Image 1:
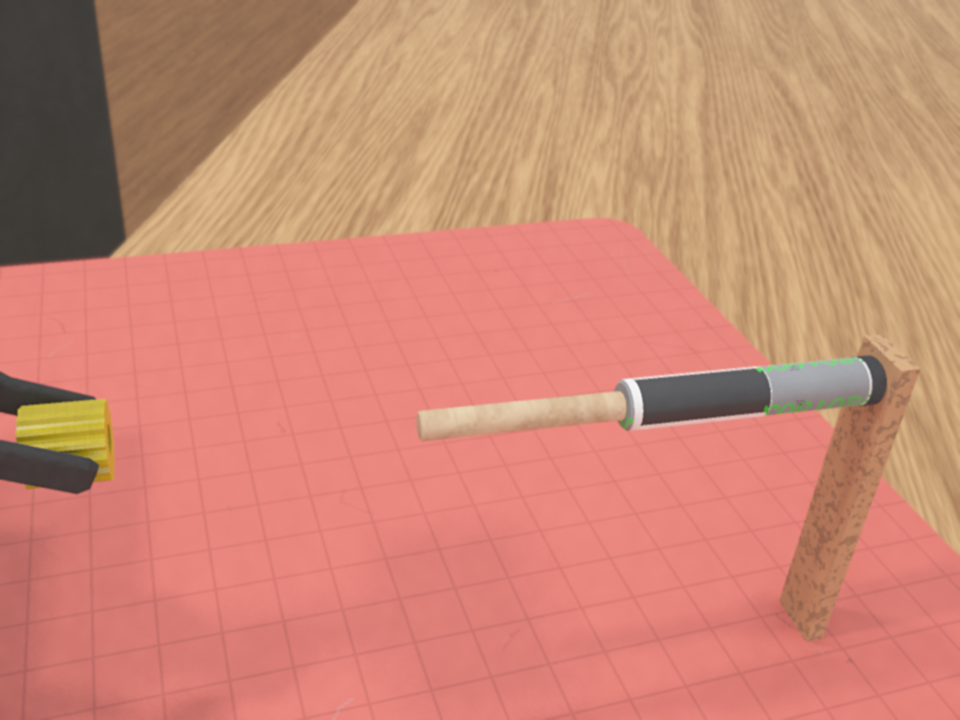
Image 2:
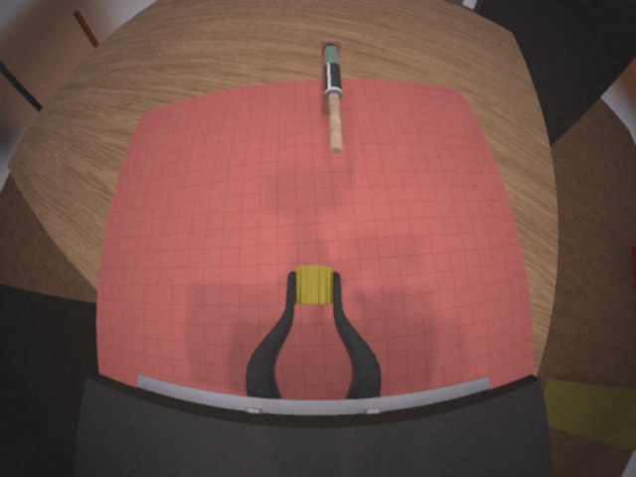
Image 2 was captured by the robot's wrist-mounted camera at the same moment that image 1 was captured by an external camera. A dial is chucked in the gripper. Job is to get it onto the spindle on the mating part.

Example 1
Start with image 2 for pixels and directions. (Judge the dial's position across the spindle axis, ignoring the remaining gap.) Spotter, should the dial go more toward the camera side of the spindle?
Yes

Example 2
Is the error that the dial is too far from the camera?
Yes

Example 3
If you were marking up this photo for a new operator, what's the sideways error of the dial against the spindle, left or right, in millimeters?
Left, 11.2 mm
